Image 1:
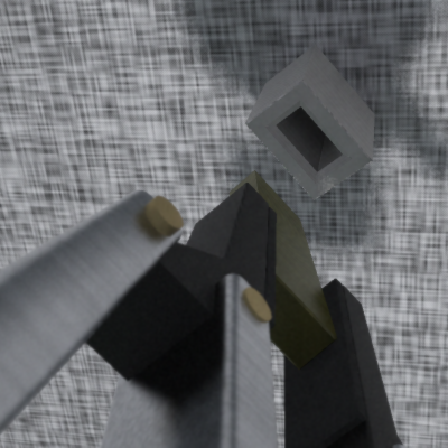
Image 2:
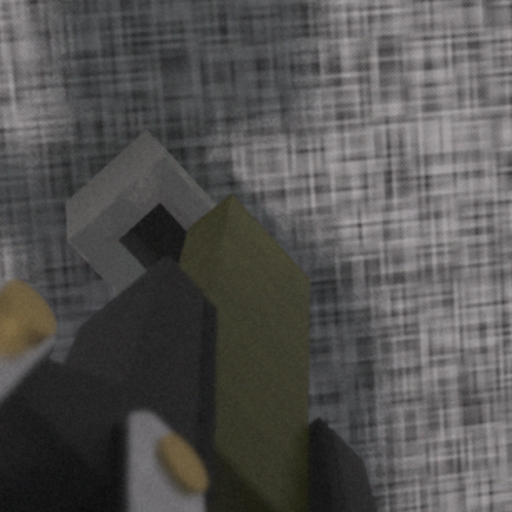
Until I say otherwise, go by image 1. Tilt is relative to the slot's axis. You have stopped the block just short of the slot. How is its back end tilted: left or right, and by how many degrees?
Right, 10°

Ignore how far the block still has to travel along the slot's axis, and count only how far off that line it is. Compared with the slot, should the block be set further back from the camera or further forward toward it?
Further forward

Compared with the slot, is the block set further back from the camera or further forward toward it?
Further back

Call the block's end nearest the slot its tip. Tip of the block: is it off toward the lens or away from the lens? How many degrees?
Away from the lens, 15°

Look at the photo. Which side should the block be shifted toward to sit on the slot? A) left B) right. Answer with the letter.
B

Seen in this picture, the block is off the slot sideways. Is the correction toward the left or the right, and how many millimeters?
Toward the right, 6.0 mm
